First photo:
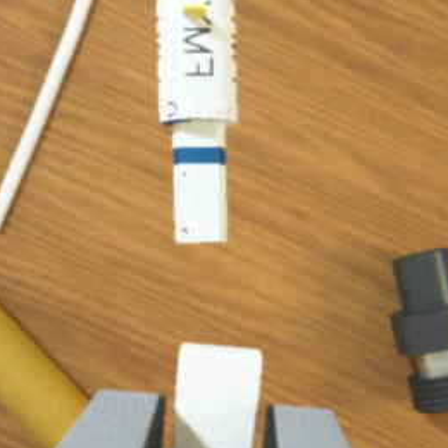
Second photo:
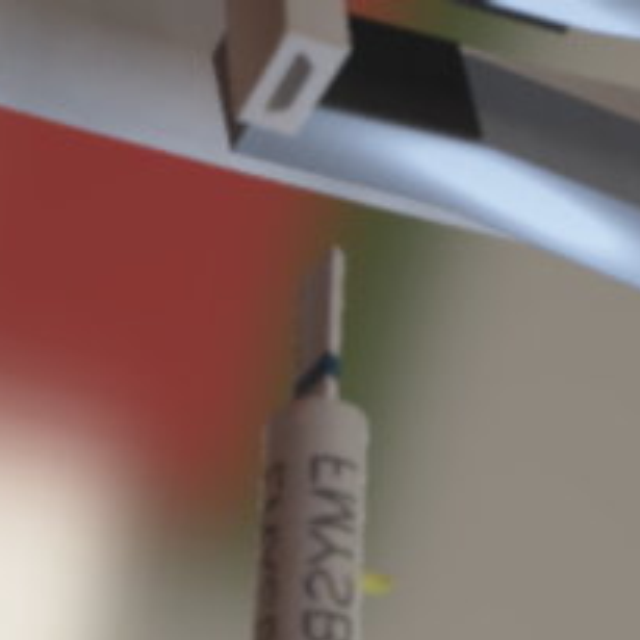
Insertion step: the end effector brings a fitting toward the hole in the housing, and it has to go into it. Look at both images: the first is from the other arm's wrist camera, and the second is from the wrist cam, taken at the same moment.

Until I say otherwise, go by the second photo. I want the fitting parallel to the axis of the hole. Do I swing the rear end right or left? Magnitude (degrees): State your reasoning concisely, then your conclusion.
Tip at [323, 266]
30 mm back along its center line: [309, 547]
If it were straight, that would be at [353, 537]
The difference has a component of 44.9 px left
At about 10.88 px/mm, that's 44.9 / 10.88 = 4.1 mm
Its rear end leans asin(4.1 / 30) = 8° that way, so its tip points right
So: Right, 8°
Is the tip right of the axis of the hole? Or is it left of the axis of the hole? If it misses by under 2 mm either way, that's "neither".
neither
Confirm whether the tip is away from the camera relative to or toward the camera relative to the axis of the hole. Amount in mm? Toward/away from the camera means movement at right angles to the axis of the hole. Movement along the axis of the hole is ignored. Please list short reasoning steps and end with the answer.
The second photo: tip at [323, 266], hole at [290, 86]
The first photo: tip at [201, 241], hole at [221, 349]
Let g be the gap along the axis, d the offset away from the second photo's camera, and s the offset to the right in the second photo
s ≈ 1.3 mm
In the second photo it looks 16.4 mm out along the axis: 0.72 g + 0.69 d = 16.4
In the first photo it looks 15.9 mm out along the axis: 0.99 g - 0.09 d - 0.15 s = 15.9
Solving: g = 16.8 mm, d = 6.2 mm
So: Away, 6.2 mm
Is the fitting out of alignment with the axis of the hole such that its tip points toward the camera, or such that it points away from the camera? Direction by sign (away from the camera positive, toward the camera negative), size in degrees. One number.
-3
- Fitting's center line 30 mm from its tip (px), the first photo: [196, 38]
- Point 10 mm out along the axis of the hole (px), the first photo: [227, 287]
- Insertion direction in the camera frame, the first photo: [-0.10, 0.98, 0.16]
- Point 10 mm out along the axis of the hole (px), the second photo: [299, 168]
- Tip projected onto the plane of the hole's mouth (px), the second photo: [308, 129]
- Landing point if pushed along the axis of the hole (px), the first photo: [191, 351]
